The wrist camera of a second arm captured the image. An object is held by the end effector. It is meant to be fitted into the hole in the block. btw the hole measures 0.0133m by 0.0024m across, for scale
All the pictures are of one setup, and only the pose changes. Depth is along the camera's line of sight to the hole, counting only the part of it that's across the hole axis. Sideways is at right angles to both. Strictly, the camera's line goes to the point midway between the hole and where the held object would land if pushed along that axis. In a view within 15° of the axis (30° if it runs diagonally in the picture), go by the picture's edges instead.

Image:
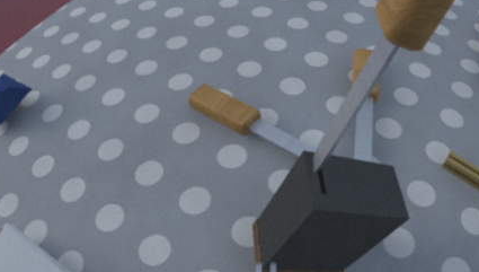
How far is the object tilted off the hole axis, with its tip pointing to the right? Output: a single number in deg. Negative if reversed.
3
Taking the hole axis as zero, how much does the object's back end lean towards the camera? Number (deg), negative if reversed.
2
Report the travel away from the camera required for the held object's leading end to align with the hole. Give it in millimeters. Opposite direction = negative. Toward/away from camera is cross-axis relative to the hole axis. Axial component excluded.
-2.0
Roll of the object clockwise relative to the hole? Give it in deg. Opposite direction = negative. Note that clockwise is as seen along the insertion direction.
8
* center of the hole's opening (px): [321, 181]
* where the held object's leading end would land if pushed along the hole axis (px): [311, 169]
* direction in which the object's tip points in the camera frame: [-0.27, 0.54, 0.80]

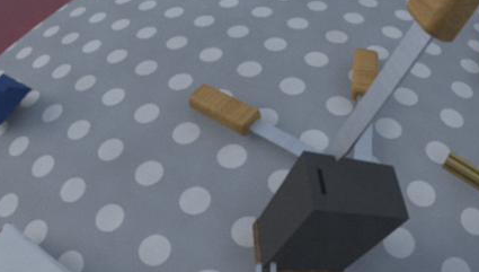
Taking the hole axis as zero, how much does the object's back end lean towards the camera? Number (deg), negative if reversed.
-5
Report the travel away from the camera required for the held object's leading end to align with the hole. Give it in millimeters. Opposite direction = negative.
-14.5
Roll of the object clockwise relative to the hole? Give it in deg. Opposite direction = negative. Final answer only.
-2
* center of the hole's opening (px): [321, 181]
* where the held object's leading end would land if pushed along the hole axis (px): [330, 159]
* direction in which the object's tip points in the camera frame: [-0.36, 0.59, 0.72]

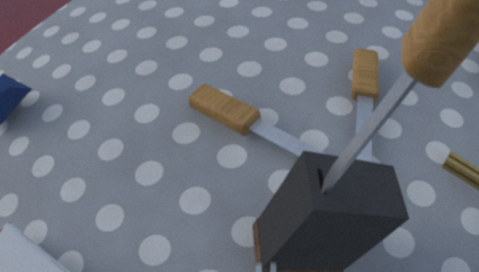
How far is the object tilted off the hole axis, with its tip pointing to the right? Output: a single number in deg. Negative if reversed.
0
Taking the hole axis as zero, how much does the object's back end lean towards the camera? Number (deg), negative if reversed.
2
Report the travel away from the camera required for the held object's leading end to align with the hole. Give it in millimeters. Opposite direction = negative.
2.2
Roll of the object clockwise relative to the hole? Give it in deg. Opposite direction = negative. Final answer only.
22
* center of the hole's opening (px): [321, 181]
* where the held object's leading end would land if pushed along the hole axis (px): [323, 187]
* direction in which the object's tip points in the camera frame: [-0.30, 0.50, 0.81]

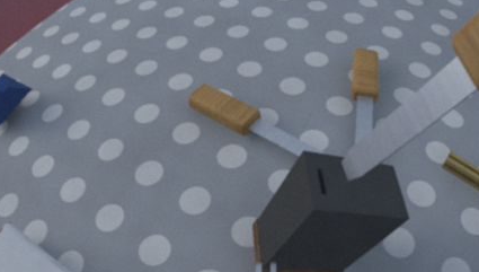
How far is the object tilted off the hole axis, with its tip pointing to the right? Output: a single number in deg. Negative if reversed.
-8
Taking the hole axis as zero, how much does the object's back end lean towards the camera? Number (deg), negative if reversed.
3
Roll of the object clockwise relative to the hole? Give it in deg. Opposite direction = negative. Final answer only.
-15
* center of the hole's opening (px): [321, 181]
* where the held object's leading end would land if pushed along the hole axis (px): [334, 184]
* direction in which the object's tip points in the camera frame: [-0.41, 0.40, 0.82]

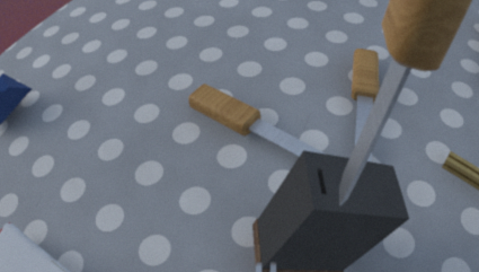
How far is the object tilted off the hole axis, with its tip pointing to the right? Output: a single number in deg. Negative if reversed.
10
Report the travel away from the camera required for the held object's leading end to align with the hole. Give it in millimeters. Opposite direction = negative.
9.4
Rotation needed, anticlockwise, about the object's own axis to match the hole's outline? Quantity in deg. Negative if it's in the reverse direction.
11
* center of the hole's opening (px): [321, 181]
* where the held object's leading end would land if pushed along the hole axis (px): [328, 208]
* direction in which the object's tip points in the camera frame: [-0.11, 0.56, 0.82]

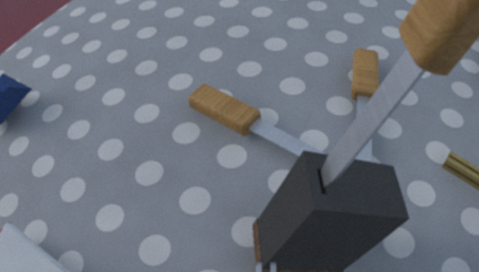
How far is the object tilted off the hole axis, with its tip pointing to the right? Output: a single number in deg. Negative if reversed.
0
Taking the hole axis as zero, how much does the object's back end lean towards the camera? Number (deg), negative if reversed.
0
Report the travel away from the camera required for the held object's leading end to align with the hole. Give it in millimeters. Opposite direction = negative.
0.0
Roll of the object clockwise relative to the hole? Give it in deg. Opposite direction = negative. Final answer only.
0
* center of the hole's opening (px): [321, 181]
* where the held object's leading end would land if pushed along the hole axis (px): [321, 181]
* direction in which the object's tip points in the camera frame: [-0.33, 0.53, 0.78]
